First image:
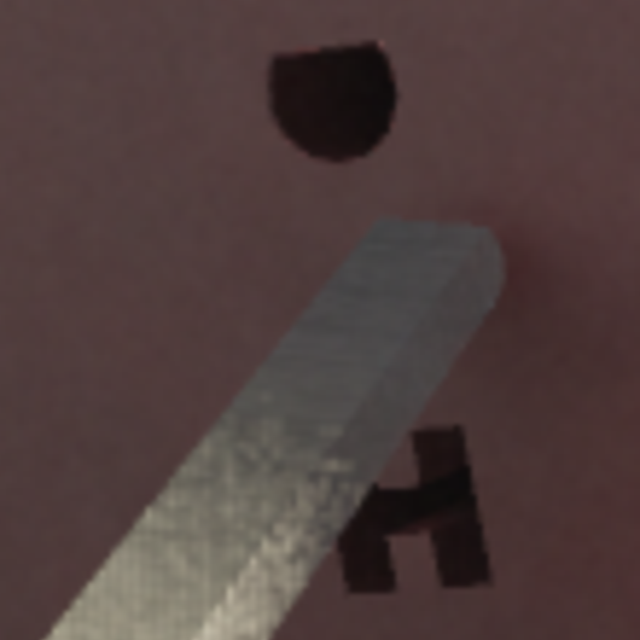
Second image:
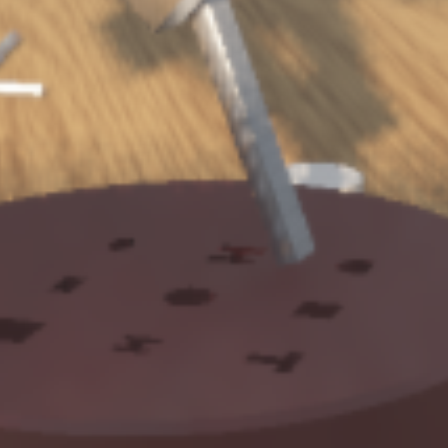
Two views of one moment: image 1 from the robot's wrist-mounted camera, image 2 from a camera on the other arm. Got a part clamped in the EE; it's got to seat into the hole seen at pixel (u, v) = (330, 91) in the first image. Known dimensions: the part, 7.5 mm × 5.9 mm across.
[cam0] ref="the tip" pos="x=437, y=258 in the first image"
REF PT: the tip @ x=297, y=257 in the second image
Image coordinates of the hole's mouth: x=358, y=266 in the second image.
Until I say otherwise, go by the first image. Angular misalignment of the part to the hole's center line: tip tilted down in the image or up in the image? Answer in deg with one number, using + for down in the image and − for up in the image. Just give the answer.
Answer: -20

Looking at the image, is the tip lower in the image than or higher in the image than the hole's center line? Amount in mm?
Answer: 9.9 mm lower

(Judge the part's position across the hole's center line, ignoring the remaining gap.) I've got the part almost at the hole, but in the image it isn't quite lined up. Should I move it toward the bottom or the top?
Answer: top

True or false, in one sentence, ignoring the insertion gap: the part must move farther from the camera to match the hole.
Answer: True, it must move farther from the camera.

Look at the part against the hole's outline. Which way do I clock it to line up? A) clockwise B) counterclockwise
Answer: B

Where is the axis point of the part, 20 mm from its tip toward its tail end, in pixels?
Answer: x=301, y=444

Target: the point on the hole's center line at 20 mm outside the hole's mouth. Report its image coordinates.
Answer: x=160, y=109

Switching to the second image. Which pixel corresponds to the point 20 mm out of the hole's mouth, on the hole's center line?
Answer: x=358, y=157

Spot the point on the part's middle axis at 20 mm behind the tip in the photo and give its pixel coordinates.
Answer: x=259, y=151

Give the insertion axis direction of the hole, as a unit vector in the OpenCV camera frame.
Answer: [0.04, 0.90, 0.43]

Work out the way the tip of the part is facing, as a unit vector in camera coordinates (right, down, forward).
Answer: [0.35, 0.90, 0.25]

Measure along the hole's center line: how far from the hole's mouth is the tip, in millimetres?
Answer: 2.8 mm

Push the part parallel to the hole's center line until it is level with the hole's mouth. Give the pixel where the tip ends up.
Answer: x=297, y=272

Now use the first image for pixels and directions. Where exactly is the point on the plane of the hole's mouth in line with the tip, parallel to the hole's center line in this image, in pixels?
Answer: x=457, y=253
